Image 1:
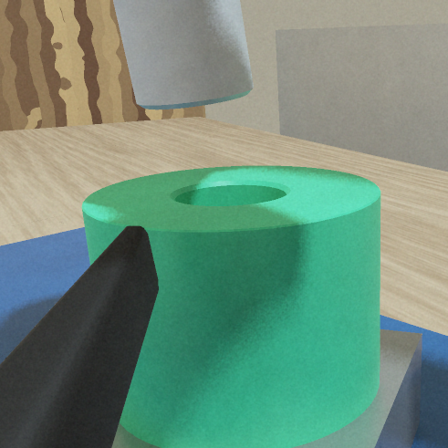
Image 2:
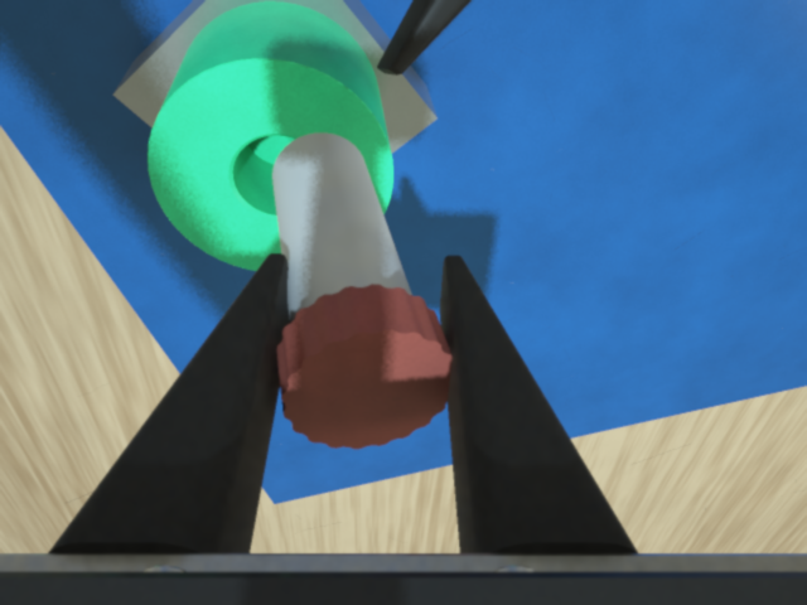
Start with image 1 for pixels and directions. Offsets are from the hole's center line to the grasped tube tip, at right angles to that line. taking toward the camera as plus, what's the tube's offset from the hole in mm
+18 mm

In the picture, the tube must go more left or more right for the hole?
More right

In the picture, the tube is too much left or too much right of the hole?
Too much left

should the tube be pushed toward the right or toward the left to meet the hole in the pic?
toward the right

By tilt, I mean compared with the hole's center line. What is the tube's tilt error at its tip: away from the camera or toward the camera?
The tip is off by 2.3° away from the camera.

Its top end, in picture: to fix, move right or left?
right

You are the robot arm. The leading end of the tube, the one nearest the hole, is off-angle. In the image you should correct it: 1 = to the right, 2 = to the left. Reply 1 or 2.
2

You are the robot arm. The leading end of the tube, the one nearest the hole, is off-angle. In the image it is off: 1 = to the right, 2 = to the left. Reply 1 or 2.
1
